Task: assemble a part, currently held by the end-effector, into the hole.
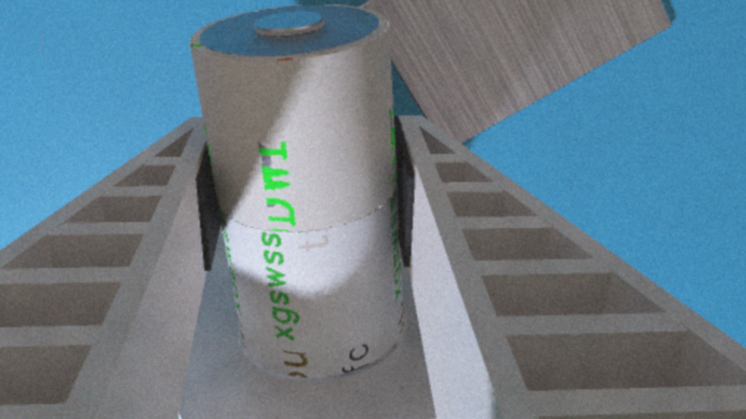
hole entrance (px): (322, 320)
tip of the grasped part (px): (322, 322)
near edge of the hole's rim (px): (328, 380)
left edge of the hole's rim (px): (237, 330)
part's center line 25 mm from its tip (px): (310, 215)
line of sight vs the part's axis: 52°
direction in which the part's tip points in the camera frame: [0.07, 0.89, 0.44]
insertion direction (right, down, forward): [0.06, 0.89, 0.44]
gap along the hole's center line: 0.2 mm
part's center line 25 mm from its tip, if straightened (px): (311, 215)
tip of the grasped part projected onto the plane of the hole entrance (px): (322, 323)
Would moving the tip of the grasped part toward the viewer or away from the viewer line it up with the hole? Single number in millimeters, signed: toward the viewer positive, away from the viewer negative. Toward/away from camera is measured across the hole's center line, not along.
-0.7
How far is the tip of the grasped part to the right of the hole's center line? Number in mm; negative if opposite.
0.0
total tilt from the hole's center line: 0°
